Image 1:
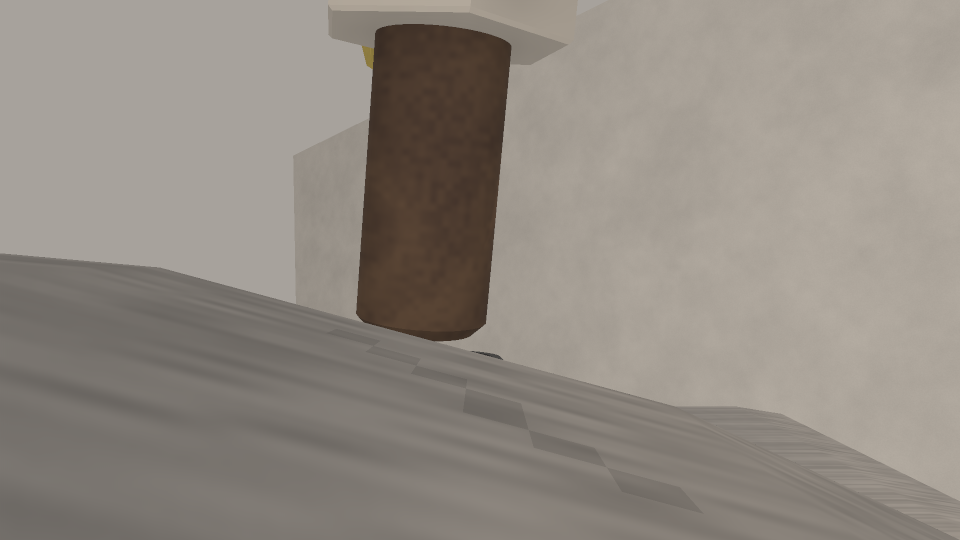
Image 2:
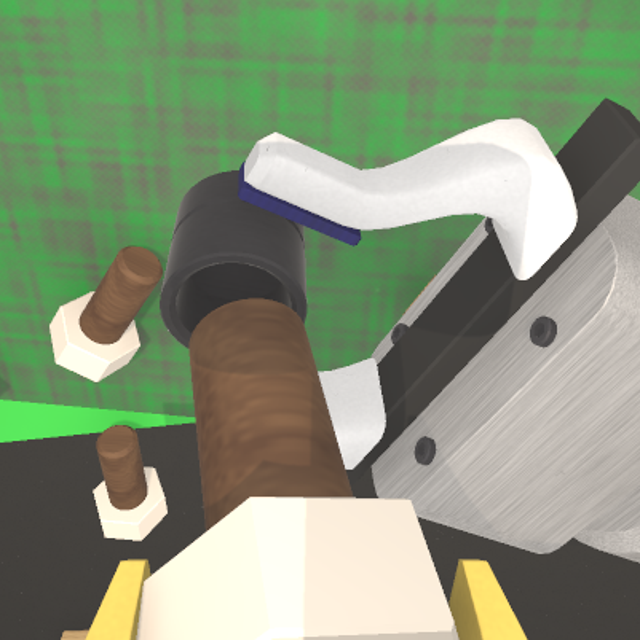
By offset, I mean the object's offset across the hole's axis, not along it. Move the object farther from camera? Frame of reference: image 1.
Yes
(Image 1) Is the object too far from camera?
No
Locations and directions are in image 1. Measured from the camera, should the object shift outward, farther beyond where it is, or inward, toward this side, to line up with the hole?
Outward
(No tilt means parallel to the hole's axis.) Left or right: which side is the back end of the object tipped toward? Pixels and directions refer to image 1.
Right
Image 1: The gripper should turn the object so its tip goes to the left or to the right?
So the tip goes to the right.
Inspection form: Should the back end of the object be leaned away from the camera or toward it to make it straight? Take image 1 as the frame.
The back end should be leaned 9° away from the camera.
